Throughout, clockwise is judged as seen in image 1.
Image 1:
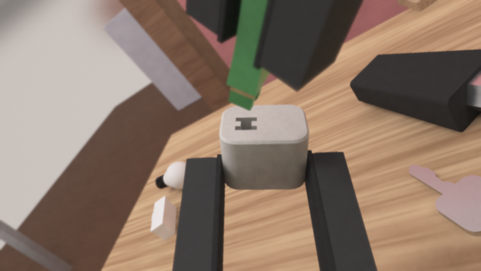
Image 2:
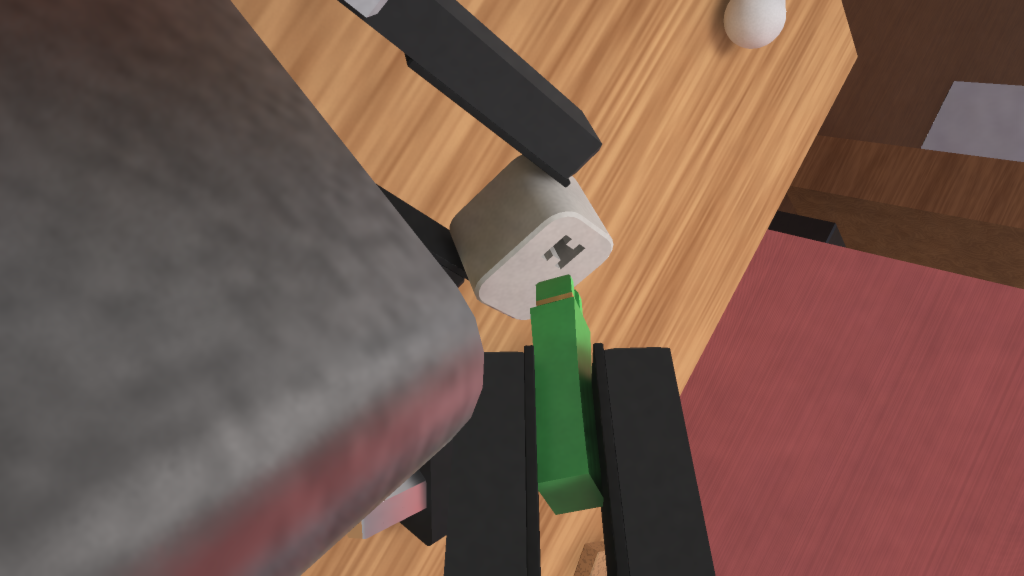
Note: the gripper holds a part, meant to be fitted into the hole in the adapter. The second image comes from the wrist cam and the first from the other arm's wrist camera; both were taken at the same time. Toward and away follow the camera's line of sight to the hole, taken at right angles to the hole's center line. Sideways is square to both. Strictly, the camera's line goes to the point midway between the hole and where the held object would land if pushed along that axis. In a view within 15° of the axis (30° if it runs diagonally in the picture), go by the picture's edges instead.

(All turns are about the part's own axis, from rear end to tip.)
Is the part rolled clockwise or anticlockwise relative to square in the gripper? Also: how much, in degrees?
18° anticlockwise
